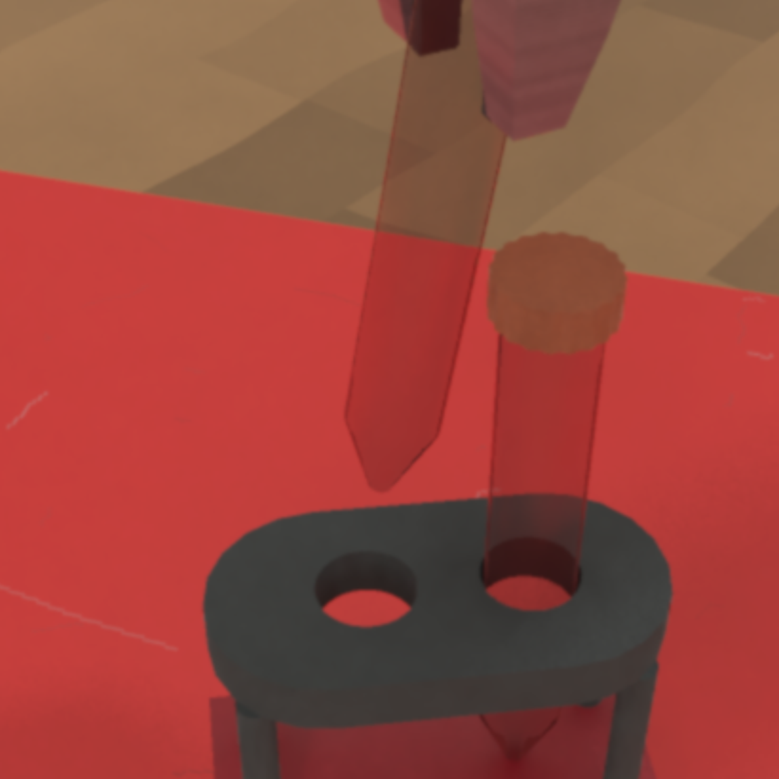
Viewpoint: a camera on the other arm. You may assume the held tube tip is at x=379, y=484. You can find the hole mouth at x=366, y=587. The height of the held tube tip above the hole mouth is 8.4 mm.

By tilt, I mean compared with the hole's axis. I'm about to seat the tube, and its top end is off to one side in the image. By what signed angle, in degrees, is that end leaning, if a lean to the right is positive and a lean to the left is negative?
9°
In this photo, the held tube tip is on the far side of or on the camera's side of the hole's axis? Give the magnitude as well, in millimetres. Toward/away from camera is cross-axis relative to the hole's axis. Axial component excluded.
far side, 10.3 mm
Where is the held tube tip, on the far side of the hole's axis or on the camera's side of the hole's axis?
far side
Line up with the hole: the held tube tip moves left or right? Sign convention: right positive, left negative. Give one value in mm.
-1.8
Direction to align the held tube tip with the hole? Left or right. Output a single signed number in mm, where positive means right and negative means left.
-1.8
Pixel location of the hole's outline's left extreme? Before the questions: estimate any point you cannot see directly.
x=314, y=587
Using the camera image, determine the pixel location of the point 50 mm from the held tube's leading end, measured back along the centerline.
x=447, y=142
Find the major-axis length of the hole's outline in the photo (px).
104 px
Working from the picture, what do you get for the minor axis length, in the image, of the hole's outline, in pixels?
74 px
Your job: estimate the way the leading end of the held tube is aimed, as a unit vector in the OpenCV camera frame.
[-0.18, 0.70, 0.69]
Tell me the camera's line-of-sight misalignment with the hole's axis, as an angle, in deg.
44 degrees
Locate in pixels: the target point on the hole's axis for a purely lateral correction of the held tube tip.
x=365, y=540
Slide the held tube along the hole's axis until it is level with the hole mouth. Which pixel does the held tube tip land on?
x=380, y=531
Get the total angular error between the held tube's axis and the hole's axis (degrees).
9 degrees
